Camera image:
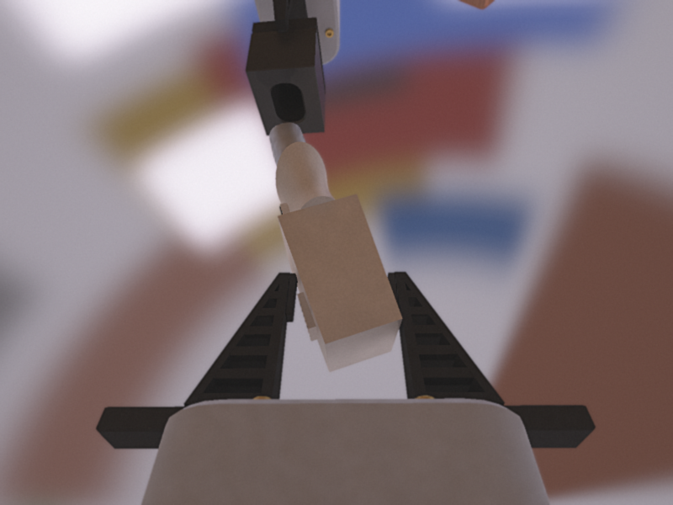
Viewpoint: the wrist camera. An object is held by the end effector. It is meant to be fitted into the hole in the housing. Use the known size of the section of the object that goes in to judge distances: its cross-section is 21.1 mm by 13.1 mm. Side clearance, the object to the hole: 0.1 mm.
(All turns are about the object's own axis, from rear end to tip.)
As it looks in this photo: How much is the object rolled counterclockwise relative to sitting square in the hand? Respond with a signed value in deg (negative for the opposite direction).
0
